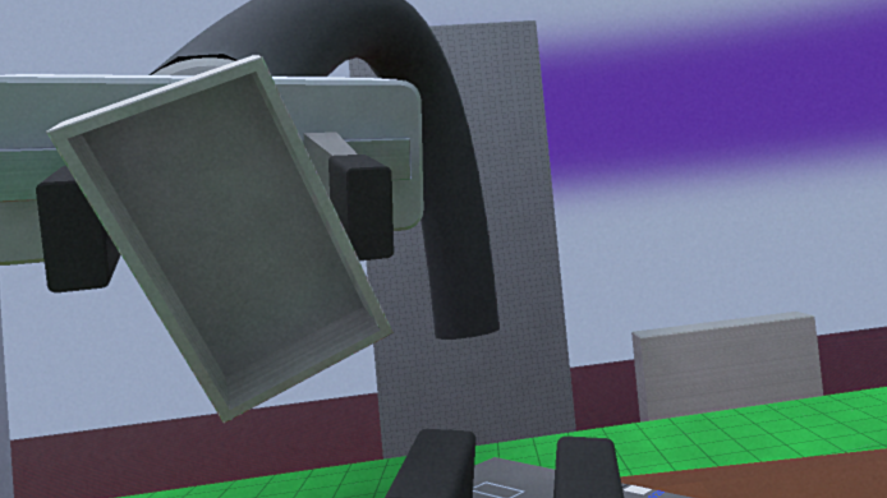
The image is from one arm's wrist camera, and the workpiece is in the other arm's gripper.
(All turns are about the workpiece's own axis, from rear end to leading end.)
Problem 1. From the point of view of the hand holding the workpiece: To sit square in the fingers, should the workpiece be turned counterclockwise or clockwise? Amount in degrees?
Counterclockwise, 21°
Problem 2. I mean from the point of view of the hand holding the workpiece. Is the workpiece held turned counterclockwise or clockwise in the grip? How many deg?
Clockwise, 21°
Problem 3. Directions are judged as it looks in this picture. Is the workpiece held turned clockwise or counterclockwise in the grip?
Counterclockwise
